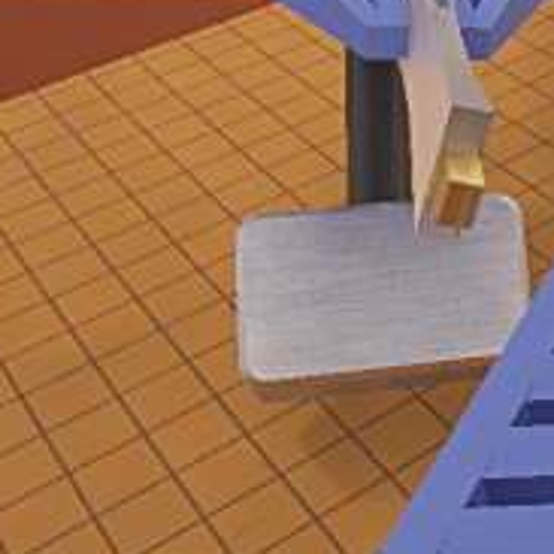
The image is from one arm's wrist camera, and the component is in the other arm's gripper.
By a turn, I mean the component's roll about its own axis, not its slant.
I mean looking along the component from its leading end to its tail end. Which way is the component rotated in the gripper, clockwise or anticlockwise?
clockwise
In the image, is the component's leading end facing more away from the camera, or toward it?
toward
